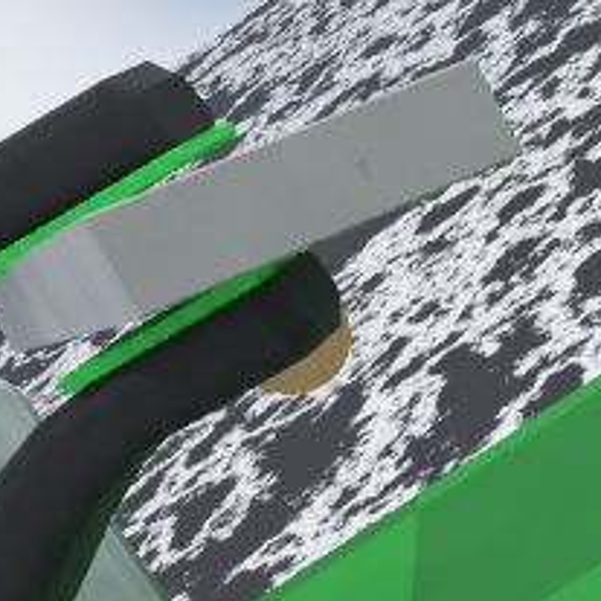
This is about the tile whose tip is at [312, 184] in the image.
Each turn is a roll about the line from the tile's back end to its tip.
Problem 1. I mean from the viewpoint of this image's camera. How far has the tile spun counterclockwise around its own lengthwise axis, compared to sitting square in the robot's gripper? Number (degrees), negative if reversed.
-8

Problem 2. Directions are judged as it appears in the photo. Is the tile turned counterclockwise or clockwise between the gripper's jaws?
Clockwise

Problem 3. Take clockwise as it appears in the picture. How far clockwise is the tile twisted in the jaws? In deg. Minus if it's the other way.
+8

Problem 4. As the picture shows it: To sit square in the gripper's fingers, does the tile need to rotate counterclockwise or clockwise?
Counterclockwise
